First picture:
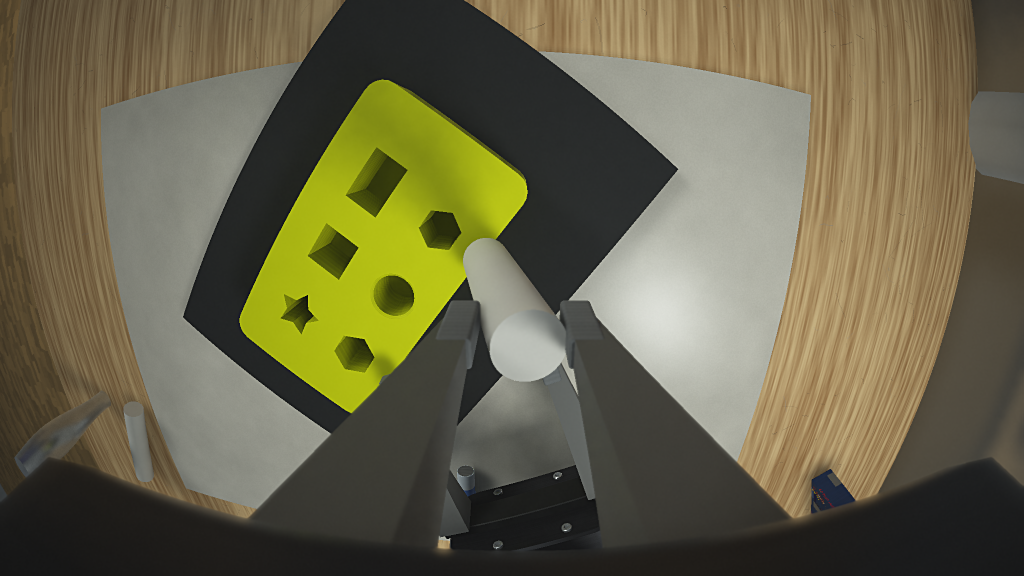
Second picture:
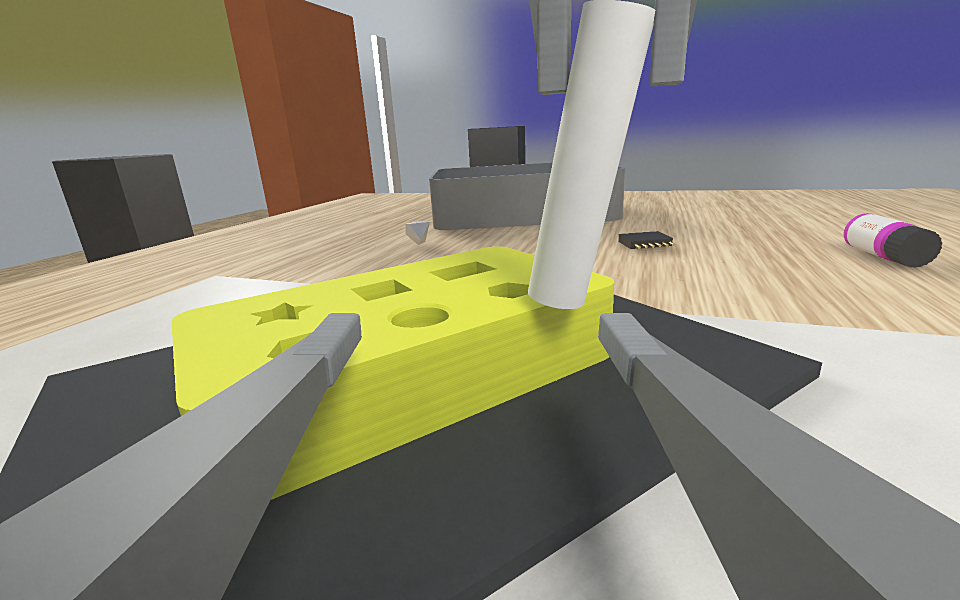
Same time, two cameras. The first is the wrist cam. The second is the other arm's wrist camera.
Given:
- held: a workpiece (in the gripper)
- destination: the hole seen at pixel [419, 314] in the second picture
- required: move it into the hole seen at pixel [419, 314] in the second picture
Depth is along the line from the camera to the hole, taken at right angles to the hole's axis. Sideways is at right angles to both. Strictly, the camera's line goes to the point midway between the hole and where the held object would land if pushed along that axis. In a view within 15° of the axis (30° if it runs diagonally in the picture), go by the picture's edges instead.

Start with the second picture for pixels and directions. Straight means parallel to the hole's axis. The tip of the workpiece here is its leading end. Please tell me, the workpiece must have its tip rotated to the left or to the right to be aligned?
To the right.

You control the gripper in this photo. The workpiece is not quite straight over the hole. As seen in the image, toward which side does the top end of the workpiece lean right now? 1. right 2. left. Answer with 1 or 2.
1

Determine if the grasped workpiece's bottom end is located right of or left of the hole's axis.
Right

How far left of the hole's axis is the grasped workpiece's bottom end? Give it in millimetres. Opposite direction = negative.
-43.0

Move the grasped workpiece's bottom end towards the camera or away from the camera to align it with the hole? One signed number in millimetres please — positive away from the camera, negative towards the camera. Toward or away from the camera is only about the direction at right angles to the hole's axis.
-2.4

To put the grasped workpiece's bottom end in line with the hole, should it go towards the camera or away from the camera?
Towards

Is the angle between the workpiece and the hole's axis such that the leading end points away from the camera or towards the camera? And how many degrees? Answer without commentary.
Away, 4 degrees
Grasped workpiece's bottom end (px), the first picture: (485, 260)
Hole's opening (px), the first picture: (392, 296)
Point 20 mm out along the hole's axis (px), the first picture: (378, 314)
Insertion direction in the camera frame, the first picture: [0.00, -0.32, 0.95]
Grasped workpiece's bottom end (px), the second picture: (555, 296)
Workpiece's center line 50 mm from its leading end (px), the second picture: (592, 129)
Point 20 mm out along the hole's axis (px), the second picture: (413, 252)
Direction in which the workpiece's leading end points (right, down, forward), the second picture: [-0.14, 0.91, 0.40]
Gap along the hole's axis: 2.9 mm
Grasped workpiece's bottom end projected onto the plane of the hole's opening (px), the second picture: (555, 305)
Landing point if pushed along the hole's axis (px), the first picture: (486, 258)
